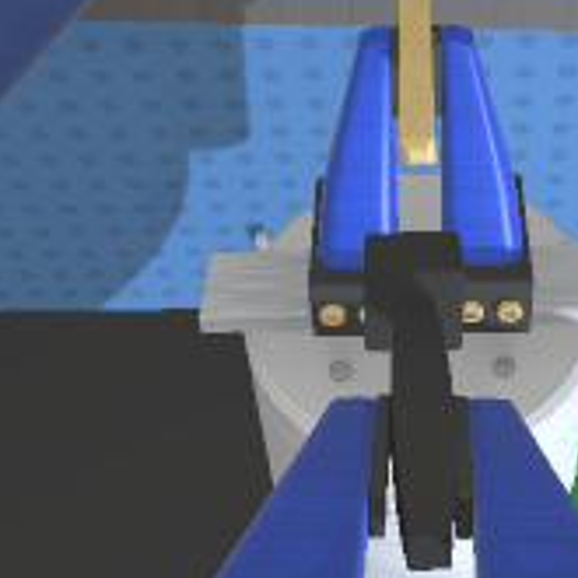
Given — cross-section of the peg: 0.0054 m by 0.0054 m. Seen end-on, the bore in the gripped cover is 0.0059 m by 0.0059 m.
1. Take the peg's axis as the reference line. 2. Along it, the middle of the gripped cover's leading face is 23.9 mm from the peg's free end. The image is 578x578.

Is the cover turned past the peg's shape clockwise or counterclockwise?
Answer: clockwise

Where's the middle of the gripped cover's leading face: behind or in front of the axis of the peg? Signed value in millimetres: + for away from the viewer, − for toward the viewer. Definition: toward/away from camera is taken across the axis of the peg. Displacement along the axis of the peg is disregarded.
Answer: 0

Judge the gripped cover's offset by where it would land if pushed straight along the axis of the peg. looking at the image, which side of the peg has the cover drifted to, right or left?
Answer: left

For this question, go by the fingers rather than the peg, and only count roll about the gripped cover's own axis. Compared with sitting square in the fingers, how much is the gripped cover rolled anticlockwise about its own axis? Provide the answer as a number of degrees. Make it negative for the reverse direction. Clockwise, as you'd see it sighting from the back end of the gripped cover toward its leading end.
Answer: -1.0

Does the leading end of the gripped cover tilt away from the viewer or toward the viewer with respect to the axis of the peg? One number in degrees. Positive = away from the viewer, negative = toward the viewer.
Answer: 12.8

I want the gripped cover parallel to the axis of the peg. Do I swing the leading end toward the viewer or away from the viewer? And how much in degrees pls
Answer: toward, 12.8°

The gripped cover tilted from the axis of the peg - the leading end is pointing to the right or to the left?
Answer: left

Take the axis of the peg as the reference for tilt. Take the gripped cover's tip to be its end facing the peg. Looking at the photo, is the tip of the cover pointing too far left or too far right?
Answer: It's pointing too far left.

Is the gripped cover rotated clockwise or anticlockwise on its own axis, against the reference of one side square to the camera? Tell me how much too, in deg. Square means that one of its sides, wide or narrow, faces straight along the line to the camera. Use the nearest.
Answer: clockwise, 4.4°

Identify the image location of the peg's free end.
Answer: (418, 156)

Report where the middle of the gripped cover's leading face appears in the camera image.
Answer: (411, 270)

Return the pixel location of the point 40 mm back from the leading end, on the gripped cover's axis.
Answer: (426, 492)

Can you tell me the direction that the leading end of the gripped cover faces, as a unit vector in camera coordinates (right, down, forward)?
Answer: [-0.06, -0.43, 0.90]

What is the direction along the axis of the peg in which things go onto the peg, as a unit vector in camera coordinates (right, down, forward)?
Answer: [-0.02, -0.62, 0.78]

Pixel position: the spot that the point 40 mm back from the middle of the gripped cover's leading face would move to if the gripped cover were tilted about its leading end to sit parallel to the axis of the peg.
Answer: (414, 544)

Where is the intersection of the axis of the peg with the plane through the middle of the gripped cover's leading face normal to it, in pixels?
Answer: (420, 272)

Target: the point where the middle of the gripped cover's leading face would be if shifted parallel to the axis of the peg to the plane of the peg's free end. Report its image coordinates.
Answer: (410, 154)
